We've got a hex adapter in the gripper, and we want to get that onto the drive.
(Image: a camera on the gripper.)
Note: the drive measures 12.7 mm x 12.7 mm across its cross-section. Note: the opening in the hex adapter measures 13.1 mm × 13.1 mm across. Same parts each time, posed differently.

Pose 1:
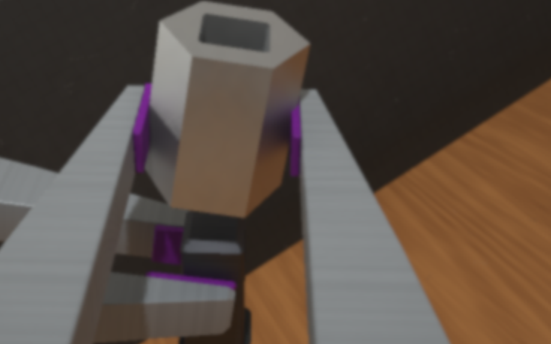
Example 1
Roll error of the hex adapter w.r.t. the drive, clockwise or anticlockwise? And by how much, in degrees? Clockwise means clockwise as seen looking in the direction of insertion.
0°
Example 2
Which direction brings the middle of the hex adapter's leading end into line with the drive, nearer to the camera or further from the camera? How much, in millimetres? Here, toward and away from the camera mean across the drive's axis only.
3.3 mm nearer
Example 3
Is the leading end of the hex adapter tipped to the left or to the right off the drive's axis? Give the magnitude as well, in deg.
8° left
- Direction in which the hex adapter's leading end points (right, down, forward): [-0.16, 0.90, 0.41]

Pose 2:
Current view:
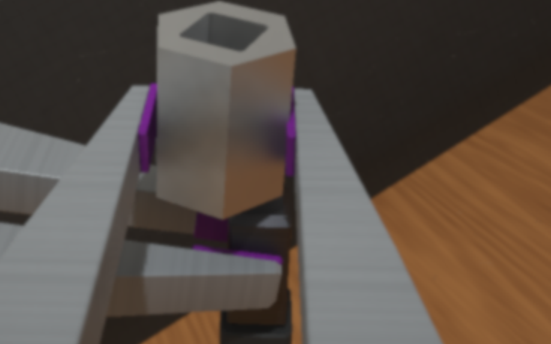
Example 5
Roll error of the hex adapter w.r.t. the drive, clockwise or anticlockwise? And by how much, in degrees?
23° clockwise
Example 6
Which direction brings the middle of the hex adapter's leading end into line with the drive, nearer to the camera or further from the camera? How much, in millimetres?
0.5 mm nearer
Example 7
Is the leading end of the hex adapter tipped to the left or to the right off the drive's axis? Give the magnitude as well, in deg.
2° left
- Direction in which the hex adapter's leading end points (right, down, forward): [-0.06, 0.91, 0.41]

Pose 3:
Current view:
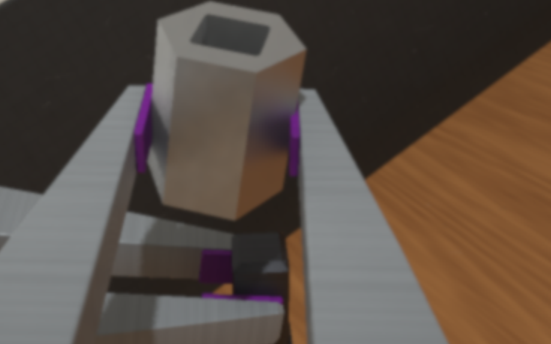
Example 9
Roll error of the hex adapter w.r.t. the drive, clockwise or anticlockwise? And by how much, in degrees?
14° clockwise
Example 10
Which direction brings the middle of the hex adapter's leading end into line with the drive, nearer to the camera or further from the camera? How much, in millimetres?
8.0 mm further
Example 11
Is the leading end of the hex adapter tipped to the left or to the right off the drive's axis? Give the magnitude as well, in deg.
7° left
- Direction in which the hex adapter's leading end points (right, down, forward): [-0.12, 0.89, 0.44]
